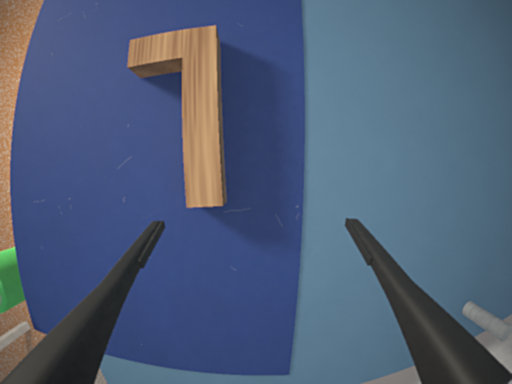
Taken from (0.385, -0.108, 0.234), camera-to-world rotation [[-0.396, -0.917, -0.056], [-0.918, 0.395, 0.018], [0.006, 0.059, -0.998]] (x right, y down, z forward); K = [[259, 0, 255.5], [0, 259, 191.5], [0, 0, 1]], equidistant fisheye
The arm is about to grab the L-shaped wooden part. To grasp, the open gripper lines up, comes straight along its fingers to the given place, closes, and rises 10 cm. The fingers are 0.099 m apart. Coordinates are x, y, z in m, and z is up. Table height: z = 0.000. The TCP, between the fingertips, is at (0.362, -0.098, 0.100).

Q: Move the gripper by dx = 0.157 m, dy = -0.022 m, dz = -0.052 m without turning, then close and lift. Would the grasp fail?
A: Yes.

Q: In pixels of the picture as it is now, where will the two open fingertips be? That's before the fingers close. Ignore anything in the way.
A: (147, 30) and (263, 20)

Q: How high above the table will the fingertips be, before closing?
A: 0.048 m
